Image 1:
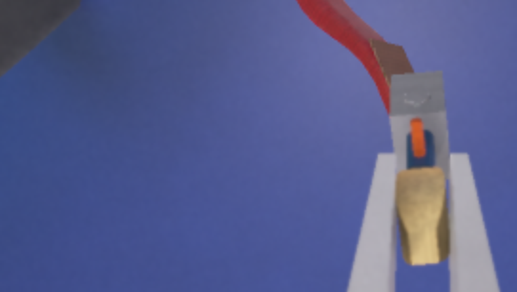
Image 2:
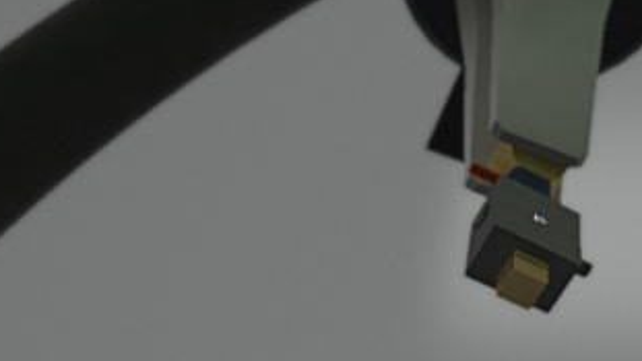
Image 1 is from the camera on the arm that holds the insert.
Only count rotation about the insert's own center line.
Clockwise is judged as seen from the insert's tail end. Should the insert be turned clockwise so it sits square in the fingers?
Yes
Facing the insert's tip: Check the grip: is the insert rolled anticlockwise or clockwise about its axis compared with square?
Clockwise
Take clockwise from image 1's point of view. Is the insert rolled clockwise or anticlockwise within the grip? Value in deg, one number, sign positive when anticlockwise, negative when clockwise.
+6
